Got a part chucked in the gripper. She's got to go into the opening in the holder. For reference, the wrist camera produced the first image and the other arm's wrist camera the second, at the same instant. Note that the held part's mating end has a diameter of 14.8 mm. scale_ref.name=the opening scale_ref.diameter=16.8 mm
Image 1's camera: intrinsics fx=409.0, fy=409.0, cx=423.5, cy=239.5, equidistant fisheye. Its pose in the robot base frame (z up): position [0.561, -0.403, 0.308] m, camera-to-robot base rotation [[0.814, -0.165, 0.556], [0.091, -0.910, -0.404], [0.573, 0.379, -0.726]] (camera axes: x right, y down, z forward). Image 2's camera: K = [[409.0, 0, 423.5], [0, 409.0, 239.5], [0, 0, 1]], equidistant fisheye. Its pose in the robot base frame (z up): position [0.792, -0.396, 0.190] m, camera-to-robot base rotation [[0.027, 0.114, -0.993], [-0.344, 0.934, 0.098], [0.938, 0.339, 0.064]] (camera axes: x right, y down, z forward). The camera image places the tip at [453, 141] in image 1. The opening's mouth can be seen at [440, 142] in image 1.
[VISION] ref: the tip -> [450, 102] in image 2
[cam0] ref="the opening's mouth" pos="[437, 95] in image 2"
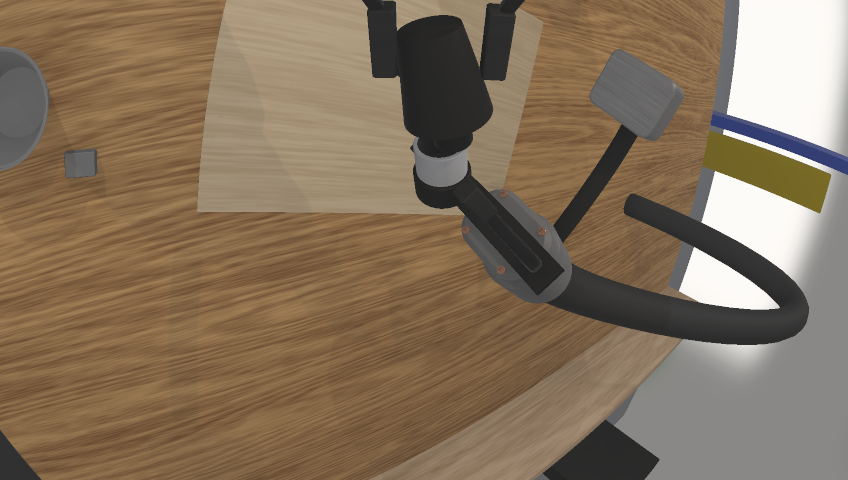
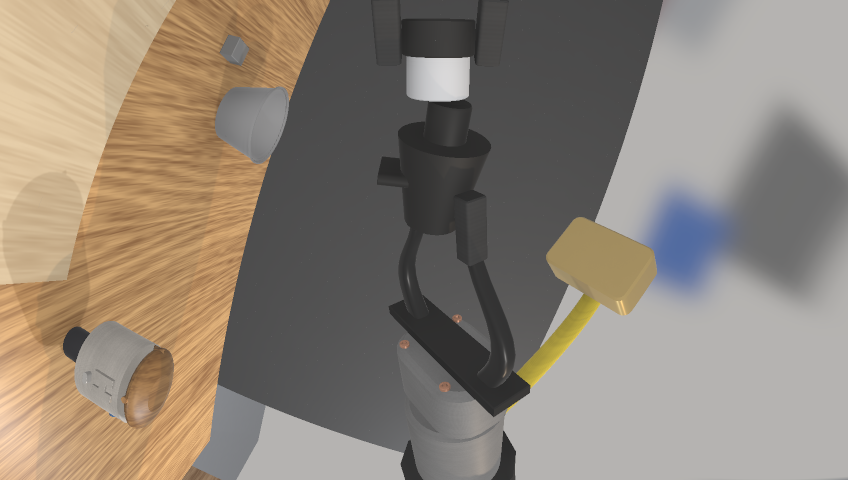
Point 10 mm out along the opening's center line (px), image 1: [438, 121]
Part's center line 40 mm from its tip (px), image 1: [432, 44]
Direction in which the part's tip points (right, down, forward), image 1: [0.21, 0.62, 0.75]
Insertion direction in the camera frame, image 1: [0.08, 0.58, 0.81]
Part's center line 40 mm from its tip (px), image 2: [433, 205]
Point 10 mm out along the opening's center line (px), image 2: [437, 123]
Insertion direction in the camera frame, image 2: [0.00, -0.85, -0.52]
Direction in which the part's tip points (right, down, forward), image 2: [0.13, -0.81, -0.58]
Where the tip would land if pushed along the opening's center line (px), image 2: [450, 97]
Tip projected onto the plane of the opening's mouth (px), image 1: [454, 144]
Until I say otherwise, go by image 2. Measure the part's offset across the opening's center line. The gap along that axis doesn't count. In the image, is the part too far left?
No
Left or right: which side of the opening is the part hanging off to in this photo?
right
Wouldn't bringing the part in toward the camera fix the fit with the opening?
No
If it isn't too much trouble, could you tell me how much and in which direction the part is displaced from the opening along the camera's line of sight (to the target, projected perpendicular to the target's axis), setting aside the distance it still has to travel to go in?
3.4 mm toward the camera
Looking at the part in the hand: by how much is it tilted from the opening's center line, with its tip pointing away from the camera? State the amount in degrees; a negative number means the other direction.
-4
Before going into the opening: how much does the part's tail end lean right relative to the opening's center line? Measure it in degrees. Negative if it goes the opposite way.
-8
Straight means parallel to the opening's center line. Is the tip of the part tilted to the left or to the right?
The tip is tilted to the right.
